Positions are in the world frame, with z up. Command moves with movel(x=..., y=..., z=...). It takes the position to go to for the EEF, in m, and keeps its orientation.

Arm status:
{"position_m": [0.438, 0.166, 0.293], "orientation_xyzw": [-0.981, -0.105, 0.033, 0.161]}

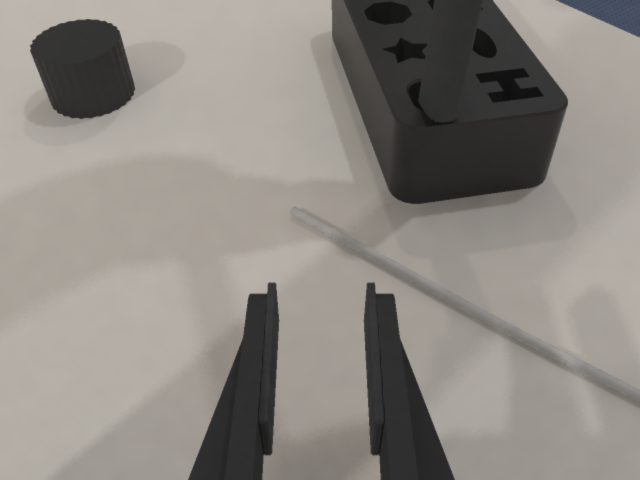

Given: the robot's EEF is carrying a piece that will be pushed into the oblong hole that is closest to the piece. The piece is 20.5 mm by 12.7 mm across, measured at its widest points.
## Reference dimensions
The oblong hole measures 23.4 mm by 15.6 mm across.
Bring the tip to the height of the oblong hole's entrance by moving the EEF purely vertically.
movel(x=0.438, y=0.166, z=0.293)
